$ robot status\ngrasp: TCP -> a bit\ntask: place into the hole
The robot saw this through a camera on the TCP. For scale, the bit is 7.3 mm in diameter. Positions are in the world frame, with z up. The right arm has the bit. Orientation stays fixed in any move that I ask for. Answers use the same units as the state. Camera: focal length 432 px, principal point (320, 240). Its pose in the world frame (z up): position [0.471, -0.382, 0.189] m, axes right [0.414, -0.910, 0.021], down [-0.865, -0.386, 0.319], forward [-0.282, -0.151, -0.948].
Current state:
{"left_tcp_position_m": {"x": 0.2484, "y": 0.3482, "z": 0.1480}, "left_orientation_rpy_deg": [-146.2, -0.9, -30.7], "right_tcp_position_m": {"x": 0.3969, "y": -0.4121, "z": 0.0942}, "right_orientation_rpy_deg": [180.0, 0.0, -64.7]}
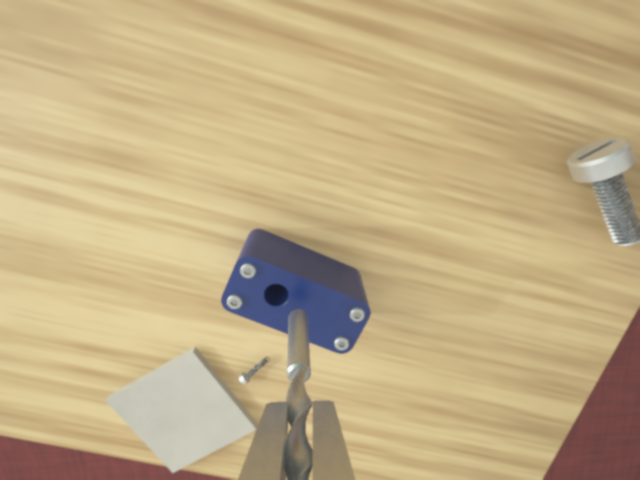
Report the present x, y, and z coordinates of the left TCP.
{"x": 0.2484, "y": 0.3482, "z": 0.1480}
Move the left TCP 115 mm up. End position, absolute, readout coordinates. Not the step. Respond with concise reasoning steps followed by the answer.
Now at {"x": 0.2484, "y": 0.3482, "z": 0.1480}
Move by {"x": 0.0000, "y": 0.0000, "z": 0.1150}
x: 0.2484 + 0.0000 = 0.2484
y: 0.3482 + 0.0000 = 0.3482
z: 0.1480 + 0.1150 = 0.2630
So: {"x": 0.2484, "y": 0.3482, "z": 0.2630}
